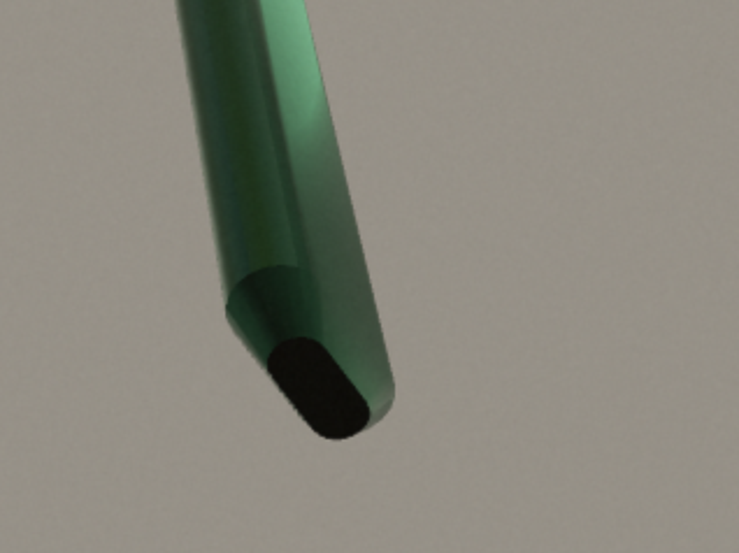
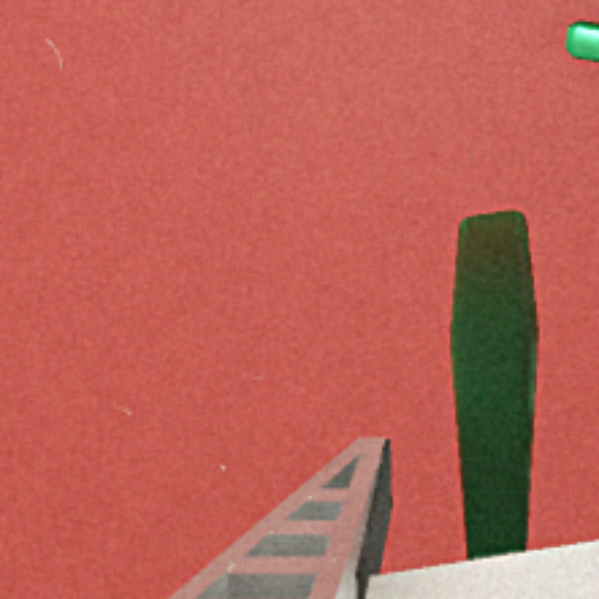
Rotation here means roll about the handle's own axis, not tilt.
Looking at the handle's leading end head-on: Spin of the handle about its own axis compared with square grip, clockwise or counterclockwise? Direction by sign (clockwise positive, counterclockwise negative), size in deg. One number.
10
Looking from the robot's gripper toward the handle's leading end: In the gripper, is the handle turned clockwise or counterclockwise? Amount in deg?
counterclockwise, 10 degrees
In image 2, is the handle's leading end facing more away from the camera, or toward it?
away
